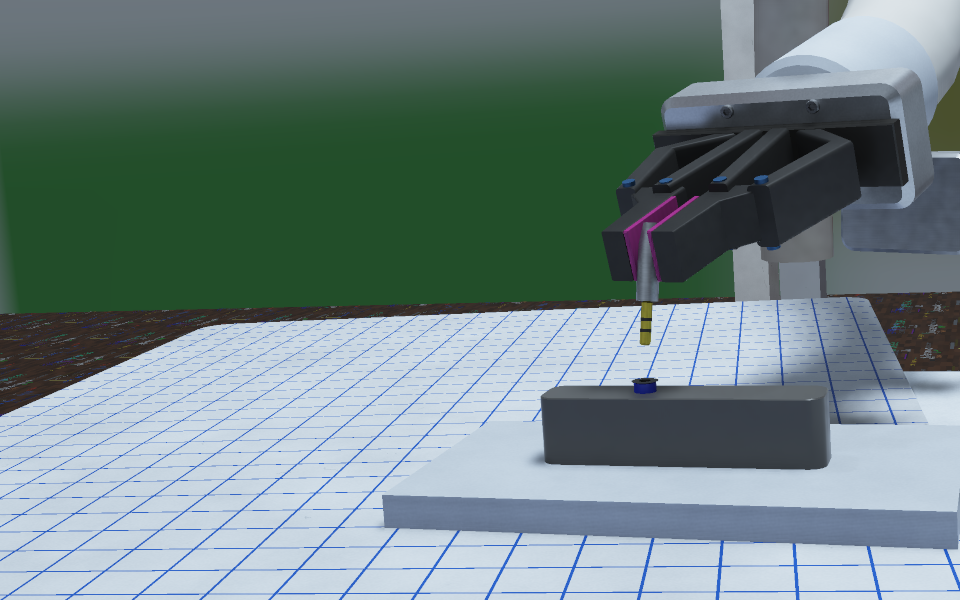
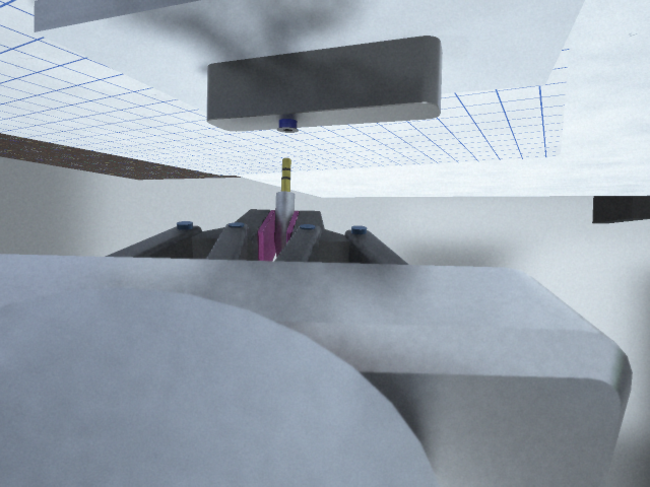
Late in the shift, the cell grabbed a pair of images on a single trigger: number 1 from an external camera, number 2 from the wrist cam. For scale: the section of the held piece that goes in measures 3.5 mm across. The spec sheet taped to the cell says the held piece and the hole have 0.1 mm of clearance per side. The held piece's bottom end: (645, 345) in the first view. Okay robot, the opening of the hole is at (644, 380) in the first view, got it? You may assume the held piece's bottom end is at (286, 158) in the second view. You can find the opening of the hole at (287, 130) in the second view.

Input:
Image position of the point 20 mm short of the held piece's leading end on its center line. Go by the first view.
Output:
(647, 282)
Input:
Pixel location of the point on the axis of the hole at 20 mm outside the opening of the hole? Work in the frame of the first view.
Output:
(641, 318)
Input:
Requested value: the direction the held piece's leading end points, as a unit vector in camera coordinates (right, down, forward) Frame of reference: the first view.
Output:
[-0.05, 1.00, 0.00]
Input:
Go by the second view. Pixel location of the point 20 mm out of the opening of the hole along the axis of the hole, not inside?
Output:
(286, 181)
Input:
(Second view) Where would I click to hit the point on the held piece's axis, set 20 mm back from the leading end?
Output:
(284, 209)
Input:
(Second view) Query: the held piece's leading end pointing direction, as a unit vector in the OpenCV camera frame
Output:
[0.02, -0.99, 0.16]
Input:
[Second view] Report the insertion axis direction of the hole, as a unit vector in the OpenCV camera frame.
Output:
[0.03, -1.00, -0.02]
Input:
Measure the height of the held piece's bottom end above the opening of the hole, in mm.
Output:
11
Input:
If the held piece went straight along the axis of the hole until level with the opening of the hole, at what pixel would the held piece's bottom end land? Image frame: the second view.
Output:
(287, 129)
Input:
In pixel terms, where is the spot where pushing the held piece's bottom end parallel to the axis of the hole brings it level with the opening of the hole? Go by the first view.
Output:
(647, 380)
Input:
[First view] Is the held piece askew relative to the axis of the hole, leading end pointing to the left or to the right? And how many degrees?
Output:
6° left
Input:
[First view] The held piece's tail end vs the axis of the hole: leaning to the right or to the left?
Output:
right
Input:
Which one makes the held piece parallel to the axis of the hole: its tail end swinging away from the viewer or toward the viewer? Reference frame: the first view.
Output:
toward
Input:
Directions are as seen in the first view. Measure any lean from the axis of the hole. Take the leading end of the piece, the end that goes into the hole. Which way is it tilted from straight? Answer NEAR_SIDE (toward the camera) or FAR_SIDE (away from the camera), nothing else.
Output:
NEAR_SIDE
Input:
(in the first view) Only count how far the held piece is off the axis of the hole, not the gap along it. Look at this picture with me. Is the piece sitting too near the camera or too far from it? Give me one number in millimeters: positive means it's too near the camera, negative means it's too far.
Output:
-1 mm
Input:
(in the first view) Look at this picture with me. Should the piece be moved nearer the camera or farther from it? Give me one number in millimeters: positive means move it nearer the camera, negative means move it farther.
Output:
+1 mm
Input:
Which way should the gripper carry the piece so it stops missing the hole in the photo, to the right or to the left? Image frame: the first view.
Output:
It should carry it to the left.
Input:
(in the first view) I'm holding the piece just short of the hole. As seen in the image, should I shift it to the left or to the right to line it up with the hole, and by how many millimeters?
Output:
To the left, 1 mm
